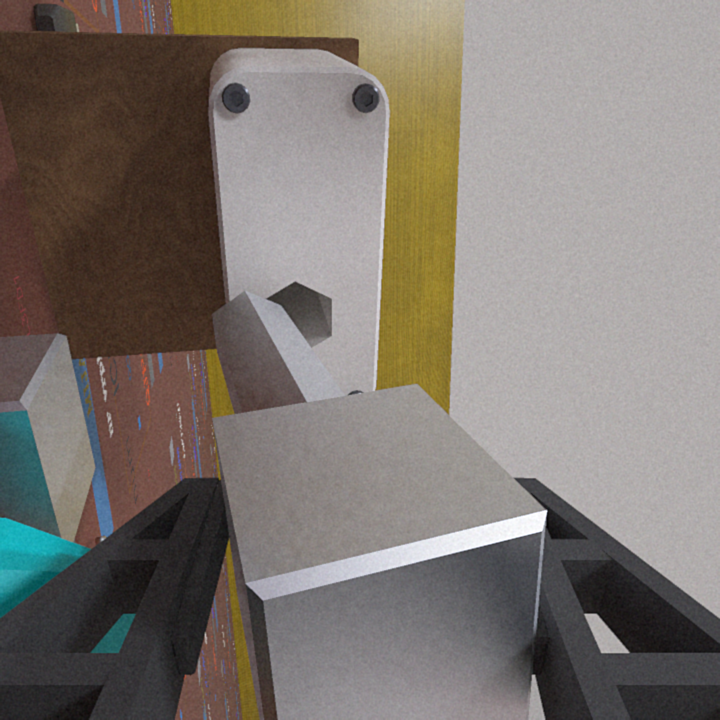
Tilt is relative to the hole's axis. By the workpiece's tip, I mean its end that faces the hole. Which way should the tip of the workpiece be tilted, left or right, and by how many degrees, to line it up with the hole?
Right, 7 degrees
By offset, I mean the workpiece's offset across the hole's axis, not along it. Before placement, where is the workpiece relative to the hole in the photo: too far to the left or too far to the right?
It's too far to the left.
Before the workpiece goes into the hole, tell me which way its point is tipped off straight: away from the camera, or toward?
Away
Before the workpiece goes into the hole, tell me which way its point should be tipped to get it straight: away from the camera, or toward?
Toward
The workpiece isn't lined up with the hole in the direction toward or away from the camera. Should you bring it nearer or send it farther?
Farther
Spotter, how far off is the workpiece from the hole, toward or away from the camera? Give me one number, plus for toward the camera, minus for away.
+3.8 mm
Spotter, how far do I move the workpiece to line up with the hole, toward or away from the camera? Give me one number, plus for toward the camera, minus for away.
-3.8 mm
